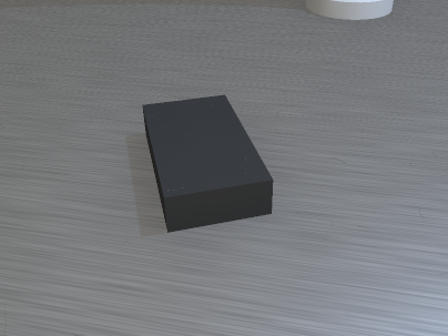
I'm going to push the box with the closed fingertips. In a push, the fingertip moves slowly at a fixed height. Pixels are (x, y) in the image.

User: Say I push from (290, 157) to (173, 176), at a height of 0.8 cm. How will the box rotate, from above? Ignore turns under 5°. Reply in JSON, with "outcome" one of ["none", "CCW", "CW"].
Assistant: {"outcome": "CW"}
